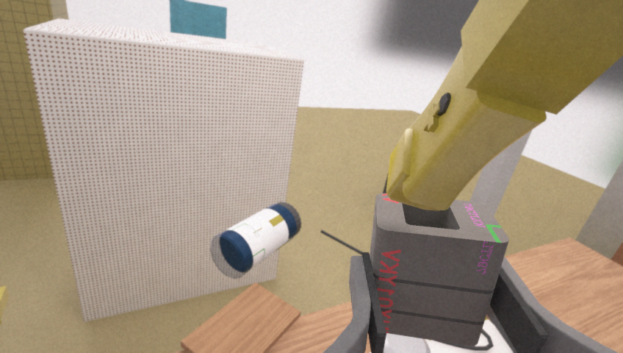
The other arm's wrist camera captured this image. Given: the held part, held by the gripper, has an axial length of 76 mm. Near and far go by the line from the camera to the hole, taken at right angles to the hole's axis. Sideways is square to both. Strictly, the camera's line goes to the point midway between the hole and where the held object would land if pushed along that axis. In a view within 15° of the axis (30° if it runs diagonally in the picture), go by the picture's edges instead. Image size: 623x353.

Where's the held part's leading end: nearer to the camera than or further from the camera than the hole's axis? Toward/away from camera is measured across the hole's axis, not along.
Nearer

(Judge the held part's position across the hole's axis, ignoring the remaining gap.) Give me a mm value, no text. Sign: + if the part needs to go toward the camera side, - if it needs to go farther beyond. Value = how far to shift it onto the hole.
-8.1

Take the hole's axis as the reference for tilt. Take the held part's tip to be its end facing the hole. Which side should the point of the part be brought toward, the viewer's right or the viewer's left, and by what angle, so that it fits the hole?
The viewer's right, 20°

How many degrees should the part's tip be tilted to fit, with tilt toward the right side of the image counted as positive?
20°

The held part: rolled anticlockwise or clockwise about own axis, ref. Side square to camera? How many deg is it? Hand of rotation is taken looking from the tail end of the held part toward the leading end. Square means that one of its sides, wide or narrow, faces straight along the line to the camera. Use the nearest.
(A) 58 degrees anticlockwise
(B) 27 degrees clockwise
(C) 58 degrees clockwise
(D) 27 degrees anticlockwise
D

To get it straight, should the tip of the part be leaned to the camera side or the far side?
Lean it 29° to the camera side.

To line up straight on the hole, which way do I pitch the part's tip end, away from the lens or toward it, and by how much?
Toward the lens, 29°
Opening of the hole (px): (428, 214)
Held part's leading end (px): (408, 188)
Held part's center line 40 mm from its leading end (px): (521, 48)
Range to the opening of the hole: 9.6 cm
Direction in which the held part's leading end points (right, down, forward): [-0.17, 0.55, 0.82]
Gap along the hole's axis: 0.0103 m
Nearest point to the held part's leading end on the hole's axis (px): (435, 180)
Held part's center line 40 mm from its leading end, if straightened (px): (435, 8)
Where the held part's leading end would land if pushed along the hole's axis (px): (403, 224)
